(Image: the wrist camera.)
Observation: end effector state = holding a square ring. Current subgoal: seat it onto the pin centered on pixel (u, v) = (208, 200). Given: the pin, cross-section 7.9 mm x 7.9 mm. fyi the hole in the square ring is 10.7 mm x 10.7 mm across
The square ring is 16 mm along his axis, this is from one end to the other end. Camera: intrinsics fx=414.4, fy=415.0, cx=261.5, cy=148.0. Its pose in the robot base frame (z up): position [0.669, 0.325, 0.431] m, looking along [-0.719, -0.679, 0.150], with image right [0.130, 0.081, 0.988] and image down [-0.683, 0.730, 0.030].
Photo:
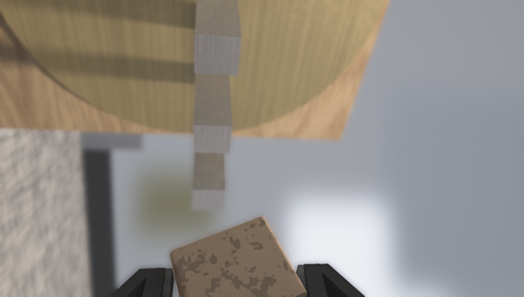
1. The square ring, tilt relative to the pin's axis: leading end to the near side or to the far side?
near side
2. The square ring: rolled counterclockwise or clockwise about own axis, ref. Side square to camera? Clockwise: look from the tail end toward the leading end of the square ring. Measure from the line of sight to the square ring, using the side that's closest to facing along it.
clockwise
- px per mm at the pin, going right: 4.1
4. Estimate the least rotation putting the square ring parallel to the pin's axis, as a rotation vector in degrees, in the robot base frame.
[-21, 1, -1]
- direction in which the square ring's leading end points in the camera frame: [-0.44, -0.68, 0.59]
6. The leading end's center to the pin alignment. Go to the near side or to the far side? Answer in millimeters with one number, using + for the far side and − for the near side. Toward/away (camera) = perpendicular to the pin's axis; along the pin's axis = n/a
11.5
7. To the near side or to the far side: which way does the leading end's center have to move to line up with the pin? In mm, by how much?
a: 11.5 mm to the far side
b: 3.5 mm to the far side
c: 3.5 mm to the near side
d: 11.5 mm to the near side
a
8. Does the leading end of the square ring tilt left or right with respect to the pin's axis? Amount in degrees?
left, 21°
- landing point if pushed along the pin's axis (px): (217, 168)
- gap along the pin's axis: 22.5 mm
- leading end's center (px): (219, 256)
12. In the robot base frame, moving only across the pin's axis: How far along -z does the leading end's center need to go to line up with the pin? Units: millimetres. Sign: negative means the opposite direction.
1.7
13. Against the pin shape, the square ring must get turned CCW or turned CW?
CW
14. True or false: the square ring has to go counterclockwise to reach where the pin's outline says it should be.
False.
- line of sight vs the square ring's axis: 64°
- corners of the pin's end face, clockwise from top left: (192, 189), (225, 190), (223, 210), (192, 210)
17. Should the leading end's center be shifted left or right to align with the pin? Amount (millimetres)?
left, 2.2 mm
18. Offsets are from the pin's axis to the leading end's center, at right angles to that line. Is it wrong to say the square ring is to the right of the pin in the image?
No
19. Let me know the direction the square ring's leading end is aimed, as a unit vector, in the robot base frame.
[-0.02, -0.93, -0.36]
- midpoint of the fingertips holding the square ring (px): (235, 271)
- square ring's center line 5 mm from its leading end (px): (229, 279)
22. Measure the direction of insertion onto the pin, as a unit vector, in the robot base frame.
[-0.04, -1.00, 0.00]
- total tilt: 21°
